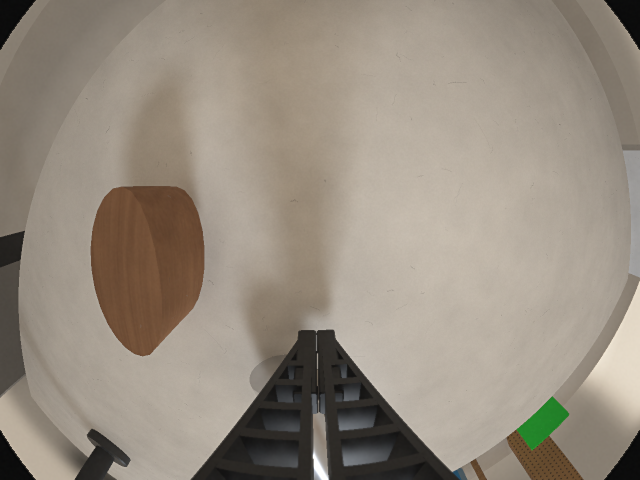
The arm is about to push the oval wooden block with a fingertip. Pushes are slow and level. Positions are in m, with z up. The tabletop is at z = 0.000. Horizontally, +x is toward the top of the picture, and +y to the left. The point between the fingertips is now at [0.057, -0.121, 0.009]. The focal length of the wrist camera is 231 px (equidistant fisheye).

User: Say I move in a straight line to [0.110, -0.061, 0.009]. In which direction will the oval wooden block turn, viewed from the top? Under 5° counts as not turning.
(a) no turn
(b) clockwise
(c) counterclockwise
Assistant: c
